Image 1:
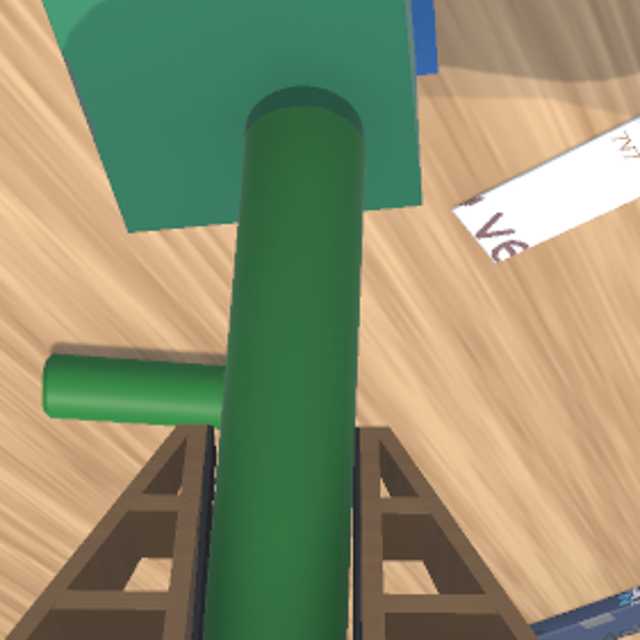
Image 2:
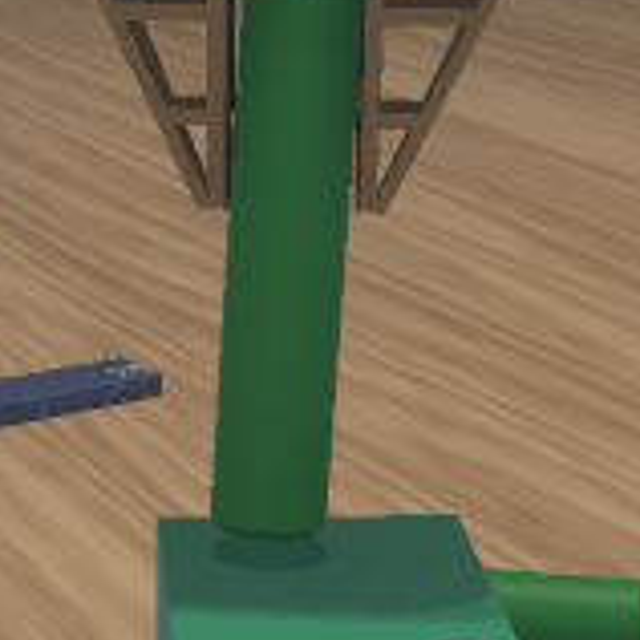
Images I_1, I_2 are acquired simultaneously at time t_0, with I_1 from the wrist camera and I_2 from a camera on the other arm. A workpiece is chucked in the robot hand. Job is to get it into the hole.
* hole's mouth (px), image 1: (304, 136)
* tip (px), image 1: (305, 139)
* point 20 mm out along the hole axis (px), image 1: (301, 252)
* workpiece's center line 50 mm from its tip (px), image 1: (282, 516)
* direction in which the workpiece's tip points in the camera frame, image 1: [0.04, -0.92, 0.38]
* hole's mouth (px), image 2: (269, 550)
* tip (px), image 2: (267, 532)
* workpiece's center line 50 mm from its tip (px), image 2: (294, 129)
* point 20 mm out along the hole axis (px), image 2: (273, 399)
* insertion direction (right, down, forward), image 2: [-0.01, 0.92, 0.40]
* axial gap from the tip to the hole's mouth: 3.2 mm
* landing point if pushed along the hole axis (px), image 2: (266, 555)
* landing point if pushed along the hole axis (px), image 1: (306, 122)

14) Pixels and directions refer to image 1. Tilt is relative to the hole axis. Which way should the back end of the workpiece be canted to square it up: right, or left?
It should be canted right.

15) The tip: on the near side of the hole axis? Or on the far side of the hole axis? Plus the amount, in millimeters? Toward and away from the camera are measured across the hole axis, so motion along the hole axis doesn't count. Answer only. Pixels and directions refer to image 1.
near side, 2.1 mm

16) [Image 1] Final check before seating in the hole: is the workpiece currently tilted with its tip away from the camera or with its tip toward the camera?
It is tilted with its tip 9.7° toward the camera.

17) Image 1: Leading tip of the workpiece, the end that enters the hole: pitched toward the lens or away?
Toward the lens

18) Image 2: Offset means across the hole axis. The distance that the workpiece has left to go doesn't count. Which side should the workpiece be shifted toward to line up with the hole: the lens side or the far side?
the far side
